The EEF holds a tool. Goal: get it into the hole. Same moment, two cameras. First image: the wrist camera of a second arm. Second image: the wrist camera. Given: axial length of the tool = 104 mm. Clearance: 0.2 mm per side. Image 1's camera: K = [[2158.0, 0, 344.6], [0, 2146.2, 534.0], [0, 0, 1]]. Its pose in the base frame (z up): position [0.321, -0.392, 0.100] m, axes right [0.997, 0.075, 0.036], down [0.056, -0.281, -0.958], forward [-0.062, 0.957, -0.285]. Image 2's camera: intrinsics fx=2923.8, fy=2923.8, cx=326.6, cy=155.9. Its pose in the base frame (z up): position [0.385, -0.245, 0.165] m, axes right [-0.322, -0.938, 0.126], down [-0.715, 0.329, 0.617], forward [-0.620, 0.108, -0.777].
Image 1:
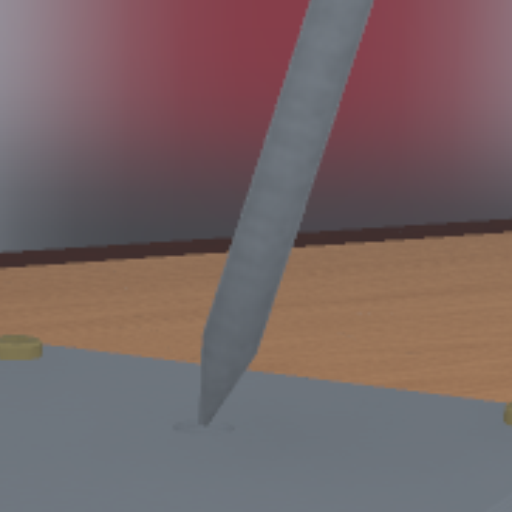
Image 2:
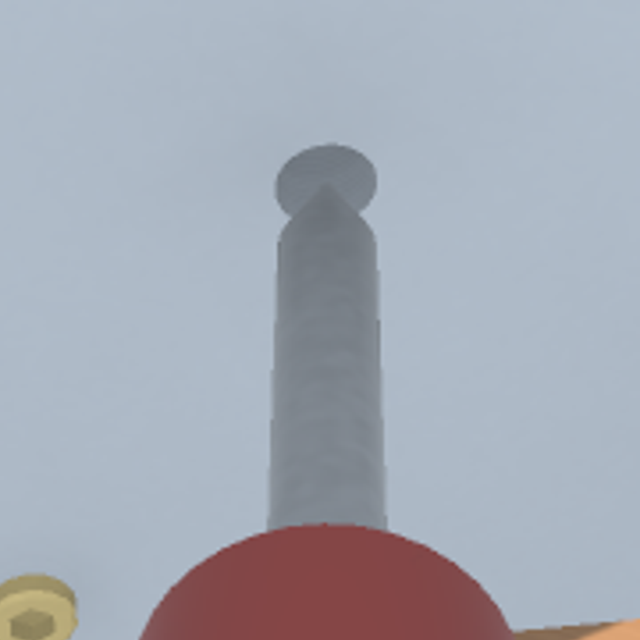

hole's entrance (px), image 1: (203, 427)
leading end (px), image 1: (203, 424)
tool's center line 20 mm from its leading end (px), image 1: (283, 179)
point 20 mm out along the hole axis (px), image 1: (208, 169)
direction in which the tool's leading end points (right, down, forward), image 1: [-0.32, 0.91, 0.26]
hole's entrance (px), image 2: (326, 185)
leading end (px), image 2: (327, 188)
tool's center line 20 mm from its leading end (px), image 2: (327, 393)
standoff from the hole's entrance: 0.02 cm
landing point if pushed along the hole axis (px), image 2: (326, 185)
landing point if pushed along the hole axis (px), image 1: (203, 427)
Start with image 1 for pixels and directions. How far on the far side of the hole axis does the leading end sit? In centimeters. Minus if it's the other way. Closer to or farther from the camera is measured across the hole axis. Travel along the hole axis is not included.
0.00
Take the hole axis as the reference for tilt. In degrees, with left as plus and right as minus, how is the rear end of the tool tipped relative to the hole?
-16°
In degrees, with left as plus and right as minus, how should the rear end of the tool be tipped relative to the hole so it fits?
+16°
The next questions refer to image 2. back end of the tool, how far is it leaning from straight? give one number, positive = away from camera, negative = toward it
-16°
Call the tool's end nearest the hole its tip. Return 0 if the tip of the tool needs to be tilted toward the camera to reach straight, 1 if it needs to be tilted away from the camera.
0
